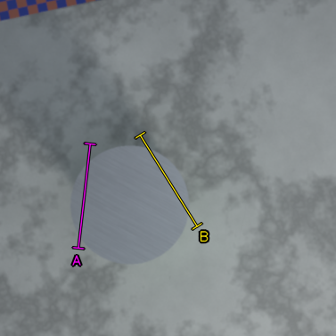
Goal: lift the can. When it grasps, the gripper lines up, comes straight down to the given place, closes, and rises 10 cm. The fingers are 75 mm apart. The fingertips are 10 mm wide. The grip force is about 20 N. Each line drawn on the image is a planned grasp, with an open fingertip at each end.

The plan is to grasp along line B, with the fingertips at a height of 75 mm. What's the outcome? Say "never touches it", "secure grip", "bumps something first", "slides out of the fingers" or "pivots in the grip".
slides out of the fingers
